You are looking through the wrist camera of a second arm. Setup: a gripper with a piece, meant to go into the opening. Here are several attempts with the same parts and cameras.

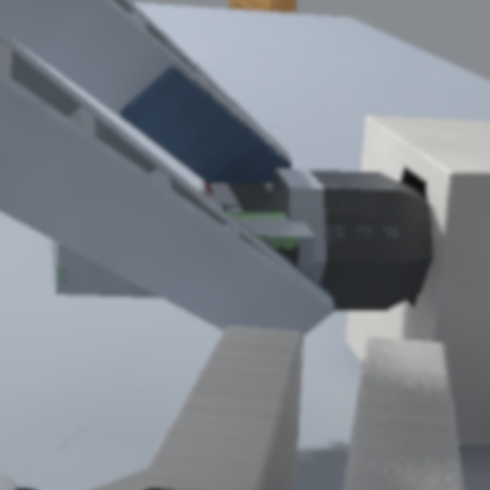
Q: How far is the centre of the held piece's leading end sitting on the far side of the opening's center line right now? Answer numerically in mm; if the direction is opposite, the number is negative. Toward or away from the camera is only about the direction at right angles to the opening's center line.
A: -7.5

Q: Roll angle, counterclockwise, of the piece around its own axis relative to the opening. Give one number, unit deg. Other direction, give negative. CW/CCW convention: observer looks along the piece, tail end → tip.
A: -2
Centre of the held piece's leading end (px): (418, 240)
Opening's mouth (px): (409, 235)
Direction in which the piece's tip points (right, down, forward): [0.96, 0.05, 0.26]

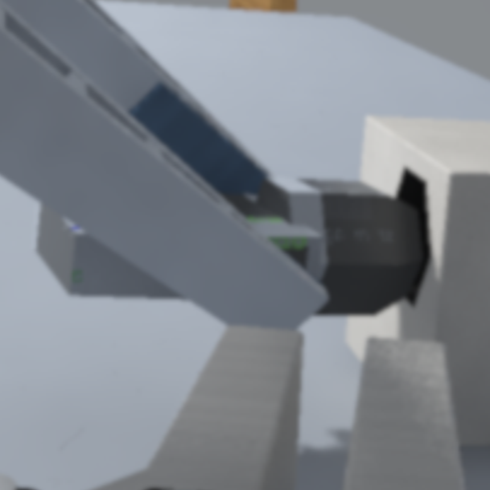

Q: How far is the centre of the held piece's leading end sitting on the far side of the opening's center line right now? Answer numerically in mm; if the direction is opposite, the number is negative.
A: 0.8

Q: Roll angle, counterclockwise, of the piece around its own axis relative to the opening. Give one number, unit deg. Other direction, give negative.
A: 2
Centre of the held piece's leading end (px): (400, 247)
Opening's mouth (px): (409, 235)
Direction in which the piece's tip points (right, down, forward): [0.90, 0.07, 0.42]

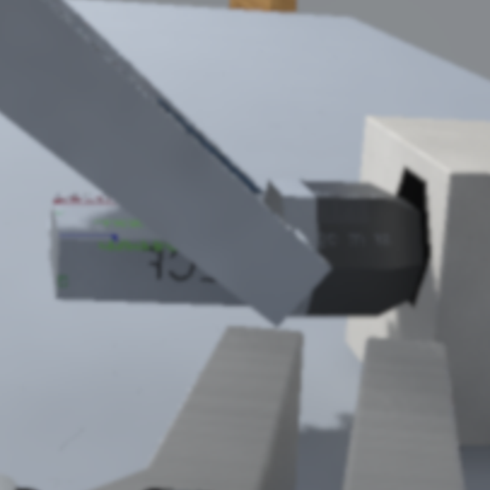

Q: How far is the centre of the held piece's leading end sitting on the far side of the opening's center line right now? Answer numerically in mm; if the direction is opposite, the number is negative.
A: 0.7

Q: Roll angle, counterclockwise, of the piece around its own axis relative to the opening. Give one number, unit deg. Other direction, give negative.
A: 0
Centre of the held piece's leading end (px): (407, 249)
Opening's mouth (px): (409, 235)
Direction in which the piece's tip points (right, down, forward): [0.96, 0.05, 0.28]
